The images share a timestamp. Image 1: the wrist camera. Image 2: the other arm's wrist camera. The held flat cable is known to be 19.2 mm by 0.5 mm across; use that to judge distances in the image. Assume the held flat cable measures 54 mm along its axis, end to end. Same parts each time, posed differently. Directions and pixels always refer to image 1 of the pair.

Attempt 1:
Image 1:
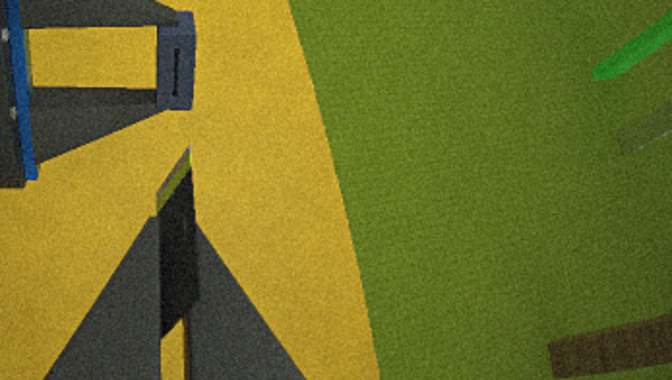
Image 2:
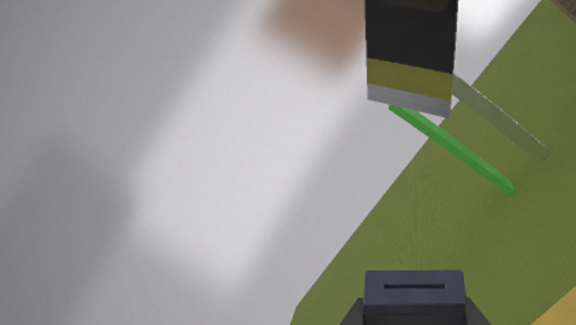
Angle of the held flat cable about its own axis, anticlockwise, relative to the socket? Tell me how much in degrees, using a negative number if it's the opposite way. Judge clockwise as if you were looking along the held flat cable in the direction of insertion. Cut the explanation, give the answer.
-27

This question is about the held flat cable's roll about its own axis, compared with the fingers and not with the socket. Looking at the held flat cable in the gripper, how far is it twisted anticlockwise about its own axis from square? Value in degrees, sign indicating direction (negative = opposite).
-27

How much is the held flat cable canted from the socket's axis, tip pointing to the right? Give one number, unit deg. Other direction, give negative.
0

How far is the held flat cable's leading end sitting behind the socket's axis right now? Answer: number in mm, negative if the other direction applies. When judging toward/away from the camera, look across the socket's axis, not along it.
-4.2

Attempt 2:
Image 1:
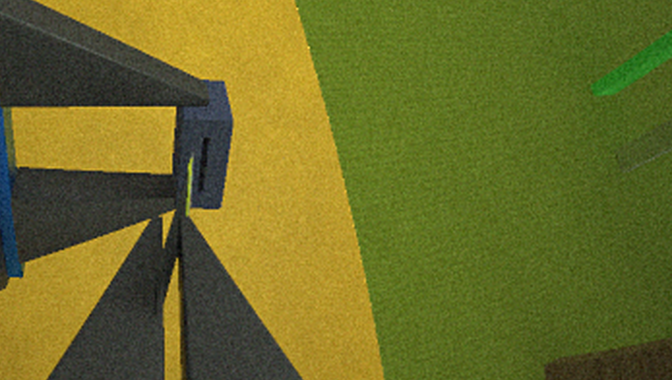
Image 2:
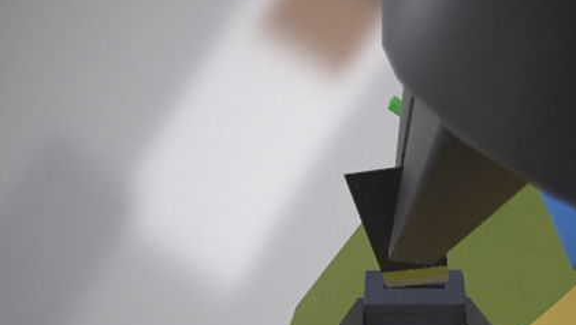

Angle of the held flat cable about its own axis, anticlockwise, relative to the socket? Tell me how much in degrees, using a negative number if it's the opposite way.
1

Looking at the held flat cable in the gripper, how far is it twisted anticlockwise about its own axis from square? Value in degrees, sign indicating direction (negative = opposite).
-1

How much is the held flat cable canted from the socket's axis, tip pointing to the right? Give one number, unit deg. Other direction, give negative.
10
